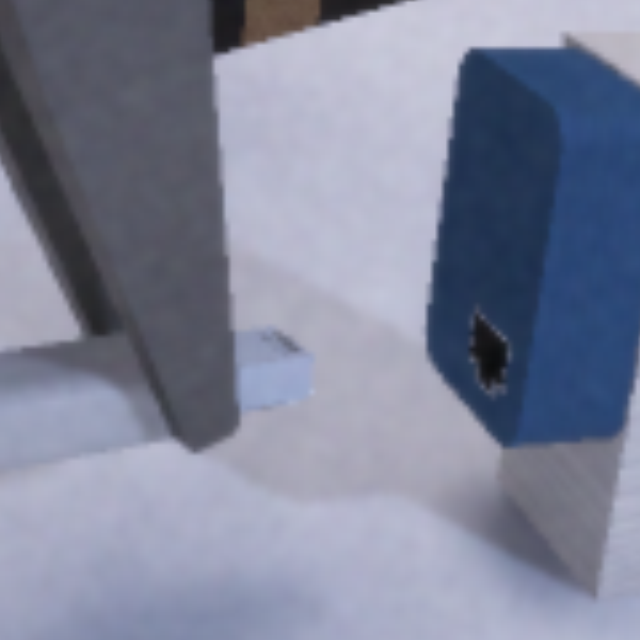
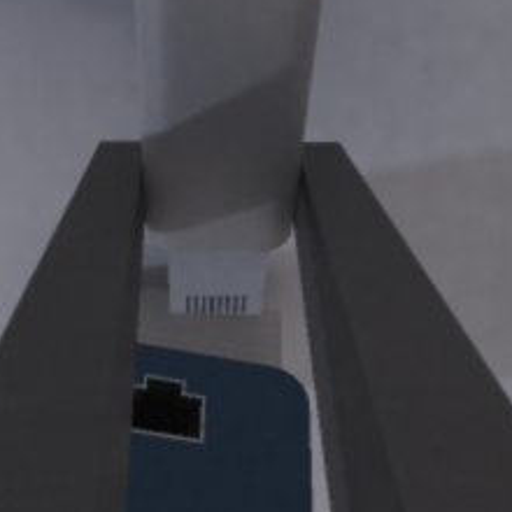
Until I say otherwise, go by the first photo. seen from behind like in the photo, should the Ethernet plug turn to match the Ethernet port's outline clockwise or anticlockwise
clockwise
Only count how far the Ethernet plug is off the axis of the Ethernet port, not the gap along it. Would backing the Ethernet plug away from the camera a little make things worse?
Yes
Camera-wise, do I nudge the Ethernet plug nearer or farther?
nearer
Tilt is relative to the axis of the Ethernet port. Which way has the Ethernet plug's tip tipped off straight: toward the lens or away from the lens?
Away from the lens, by 11.3°.
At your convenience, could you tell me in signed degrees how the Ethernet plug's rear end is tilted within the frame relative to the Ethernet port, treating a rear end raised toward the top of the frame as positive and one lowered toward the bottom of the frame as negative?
-5.3°
